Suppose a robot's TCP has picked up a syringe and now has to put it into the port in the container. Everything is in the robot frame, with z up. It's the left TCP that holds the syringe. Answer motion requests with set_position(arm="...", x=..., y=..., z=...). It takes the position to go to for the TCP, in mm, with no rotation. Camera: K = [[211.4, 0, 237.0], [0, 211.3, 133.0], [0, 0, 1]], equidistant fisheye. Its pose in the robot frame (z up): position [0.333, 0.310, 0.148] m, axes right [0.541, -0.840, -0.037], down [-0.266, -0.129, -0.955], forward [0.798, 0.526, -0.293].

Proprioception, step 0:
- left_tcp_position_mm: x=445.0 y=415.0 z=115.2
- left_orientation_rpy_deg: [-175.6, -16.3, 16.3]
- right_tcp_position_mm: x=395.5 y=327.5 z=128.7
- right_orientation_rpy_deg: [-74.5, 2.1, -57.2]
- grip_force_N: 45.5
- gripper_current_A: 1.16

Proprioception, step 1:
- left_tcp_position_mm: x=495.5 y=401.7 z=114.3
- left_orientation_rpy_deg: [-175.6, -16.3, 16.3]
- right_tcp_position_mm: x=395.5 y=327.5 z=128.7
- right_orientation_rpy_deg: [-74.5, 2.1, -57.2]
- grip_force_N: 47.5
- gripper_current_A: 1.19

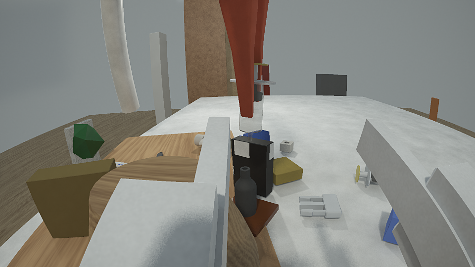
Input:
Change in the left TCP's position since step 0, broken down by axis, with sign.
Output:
x=50.5 y=-13.3 z=-0.9
